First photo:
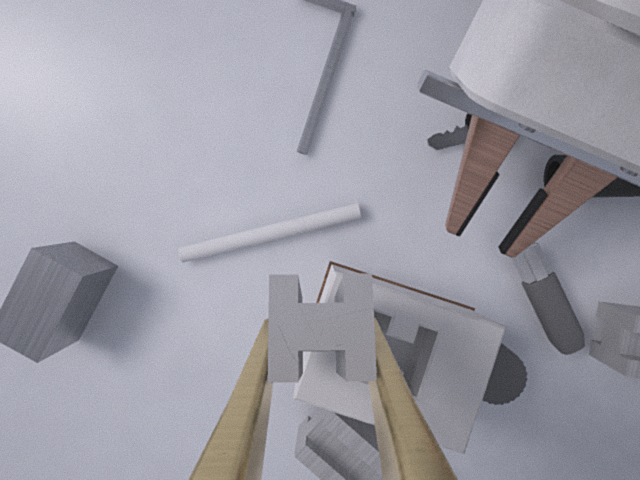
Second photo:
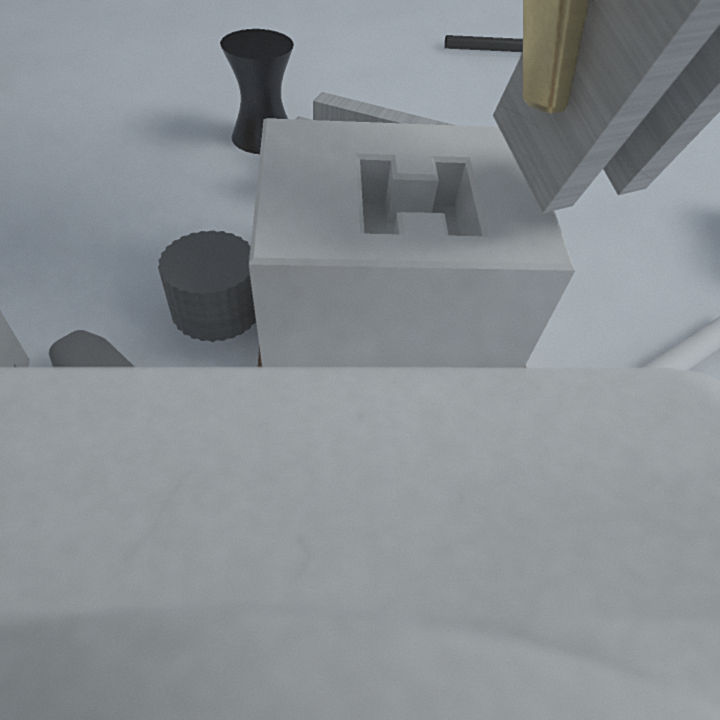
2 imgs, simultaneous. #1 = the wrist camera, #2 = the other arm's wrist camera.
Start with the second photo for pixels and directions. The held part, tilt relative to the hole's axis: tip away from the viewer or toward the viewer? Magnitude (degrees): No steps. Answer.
away, 12°

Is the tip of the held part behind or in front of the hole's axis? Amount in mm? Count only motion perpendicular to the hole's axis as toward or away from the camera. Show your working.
The second photo: tip at [568, 151], hole at [418, 192]
The first photo: tip at [319, 334], hole at [395, 354]
Let g be the gap along the axis, d the offset away from the second photo's camera, and s the offset to the right in the second photo
s ≈ 29.5 mm
In the second photo it looks 13.5 mm out along the axis: 0.79 g + 0.61 d - 0.08 s = 13.5
In the first photo it looks -18.9 mm across the axis (right is positive): -0.94 d - 0.33 s = -18.9
Solving: g = 12.5 mm, d = 9.7 mm
Answer: behind, 9.7 mm

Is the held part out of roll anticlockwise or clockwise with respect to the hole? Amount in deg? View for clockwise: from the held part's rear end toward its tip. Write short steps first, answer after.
Across its tip, its midline runs from [543, 106] to [595, 200]
Matched to the hole, that would run from [560, 105] to [577, 202]
So it's rolled about 19° anticlockwise
Answer: anticlockwise, 19°

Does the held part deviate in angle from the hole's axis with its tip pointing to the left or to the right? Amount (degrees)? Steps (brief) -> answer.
Tip at [568, 151]
30 mm back along its center line: [653, 30]
If it were straight, that would be at [630, 2]
The difference has a component of 26.9 px to the right
At about 6.0 px/mm, that's 26.9 / 6.0 = 4.5 mm
Its rear end leans asin(4.5 / 30) = 9° that way, so its tip points to the left
Answer: left, 9°
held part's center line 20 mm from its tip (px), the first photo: [319, 331]
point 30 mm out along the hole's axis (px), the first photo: [411, 380]
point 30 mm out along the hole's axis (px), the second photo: [442, 64]
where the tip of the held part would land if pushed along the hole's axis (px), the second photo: [549, 199]
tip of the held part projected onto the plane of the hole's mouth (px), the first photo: [319, 327]
